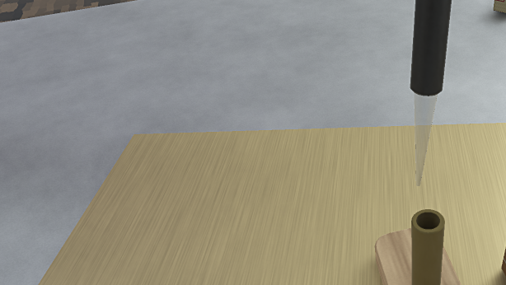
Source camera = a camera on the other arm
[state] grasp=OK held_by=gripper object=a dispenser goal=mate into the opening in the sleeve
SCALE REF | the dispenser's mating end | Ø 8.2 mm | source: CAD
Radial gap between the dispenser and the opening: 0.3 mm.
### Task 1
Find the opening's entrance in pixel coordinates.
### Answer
(428, 220)
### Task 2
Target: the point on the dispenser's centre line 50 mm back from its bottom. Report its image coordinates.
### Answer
(428, 56)
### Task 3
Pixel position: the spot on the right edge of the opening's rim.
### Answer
(440, 220)
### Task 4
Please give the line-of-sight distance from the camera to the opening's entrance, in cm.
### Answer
17.3 cm
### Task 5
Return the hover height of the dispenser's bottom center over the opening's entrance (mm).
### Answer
5 mm
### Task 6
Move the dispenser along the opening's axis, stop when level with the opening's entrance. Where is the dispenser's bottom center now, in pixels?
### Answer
(418, 194)
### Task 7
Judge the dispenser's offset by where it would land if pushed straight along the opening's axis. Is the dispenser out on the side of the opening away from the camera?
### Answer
Yes
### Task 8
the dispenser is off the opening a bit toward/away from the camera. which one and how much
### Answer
away, 14 mm
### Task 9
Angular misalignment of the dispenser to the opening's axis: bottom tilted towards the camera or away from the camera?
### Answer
towards
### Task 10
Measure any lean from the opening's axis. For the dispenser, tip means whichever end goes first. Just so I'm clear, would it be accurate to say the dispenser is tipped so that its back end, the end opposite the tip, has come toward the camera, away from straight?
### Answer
No
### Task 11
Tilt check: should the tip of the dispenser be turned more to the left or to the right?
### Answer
right
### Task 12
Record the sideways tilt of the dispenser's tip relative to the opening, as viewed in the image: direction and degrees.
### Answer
Left, 3°
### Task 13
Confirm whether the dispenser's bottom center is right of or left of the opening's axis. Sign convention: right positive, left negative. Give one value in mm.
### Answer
-4
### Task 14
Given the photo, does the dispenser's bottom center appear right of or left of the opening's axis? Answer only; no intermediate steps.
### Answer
left
